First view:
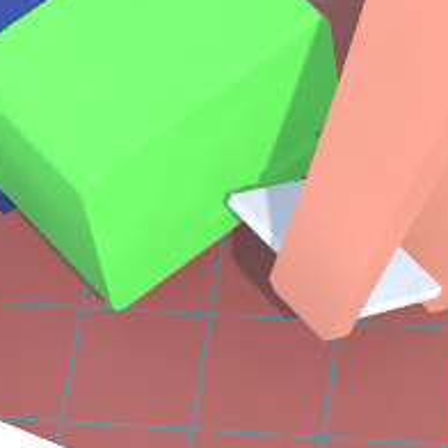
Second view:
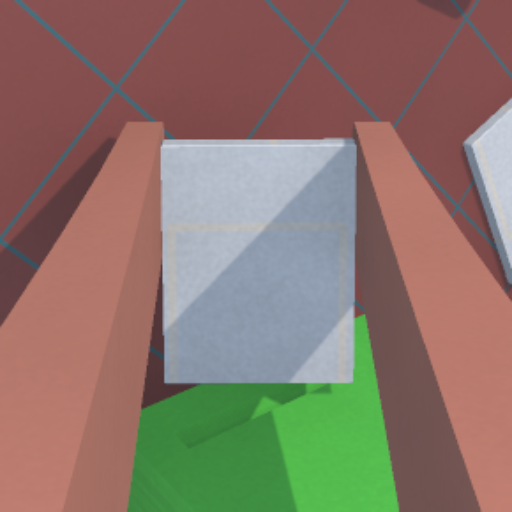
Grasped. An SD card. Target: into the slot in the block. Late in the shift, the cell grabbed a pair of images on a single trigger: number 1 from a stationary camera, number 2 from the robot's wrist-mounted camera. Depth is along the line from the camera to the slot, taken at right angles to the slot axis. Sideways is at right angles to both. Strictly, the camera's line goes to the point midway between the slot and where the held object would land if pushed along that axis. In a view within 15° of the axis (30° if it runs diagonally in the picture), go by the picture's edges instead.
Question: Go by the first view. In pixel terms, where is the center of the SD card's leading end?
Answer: [277, 188]
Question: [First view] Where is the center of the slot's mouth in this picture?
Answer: [264, 176]
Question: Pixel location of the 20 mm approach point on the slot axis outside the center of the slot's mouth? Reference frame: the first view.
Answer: [337, 248]
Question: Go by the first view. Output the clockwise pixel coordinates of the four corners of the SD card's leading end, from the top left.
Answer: [231, 193], [325, 173], [321, 183], [227, 203]
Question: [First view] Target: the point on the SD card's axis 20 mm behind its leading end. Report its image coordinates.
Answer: [350, 260]
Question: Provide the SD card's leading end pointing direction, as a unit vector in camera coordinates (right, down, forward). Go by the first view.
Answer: [-0.66, -0.62, 0.43]
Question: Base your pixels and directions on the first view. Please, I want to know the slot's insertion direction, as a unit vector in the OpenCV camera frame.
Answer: [-0.66, -0.62, 0.43]
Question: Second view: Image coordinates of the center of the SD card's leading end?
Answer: [258, 379]
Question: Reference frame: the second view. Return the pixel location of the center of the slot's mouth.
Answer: [264, 402]
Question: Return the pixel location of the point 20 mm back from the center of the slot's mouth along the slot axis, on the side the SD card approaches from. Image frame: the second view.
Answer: [264, 256]
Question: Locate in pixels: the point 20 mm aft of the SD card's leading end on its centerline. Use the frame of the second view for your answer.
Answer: [258, 233]
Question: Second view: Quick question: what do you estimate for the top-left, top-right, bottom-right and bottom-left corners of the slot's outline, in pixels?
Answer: [172, 432], [331, 360], [349, 373], [188, 448]
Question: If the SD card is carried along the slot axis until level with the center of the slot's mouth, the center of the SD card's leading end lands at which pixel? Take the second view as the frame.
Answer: [258, 399]
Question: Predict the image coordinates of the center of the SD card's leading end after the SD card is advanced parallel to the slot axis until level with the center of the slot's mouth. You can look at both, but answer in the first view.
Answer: [266, 178]
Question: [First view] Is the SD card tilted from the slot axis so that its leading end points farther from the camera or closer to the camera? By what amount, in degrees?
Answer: 0°
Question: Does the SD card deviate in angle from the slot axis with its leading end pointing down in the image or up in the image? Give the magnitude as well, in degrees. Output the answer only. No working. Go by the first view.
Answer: 0°
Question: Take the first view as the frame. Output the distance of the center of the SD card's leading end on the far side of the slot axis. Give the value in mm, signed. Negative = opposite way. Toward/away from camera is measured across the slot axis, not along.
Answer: +0.9
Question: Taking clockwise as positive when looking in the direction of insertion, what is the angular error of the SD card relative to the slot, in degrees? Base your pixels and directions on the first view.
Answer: 36°
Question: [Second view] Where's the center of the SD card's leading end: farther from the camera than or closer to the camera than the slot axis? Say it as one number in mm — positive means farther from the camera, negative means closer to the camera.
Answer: +0.4
